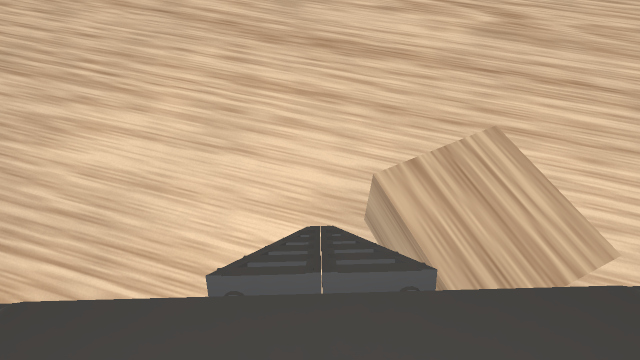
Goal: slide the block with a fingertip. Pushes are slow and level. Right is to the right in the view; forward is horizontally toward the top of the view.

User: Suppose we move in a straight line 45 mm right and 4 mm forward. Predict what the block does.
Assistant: It slides along with almost no turn.
